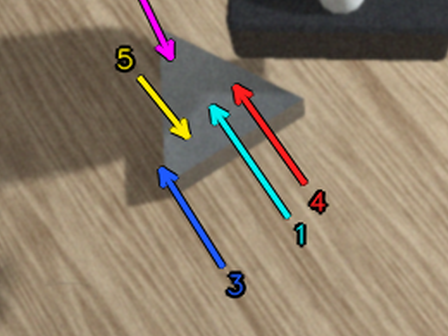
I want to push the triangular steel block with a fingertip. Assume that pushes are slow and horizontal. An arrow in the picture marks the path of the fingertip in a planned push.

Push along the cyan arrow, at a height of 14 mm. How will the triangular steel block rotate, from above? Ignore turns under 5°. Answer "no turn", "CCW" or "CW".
no turn
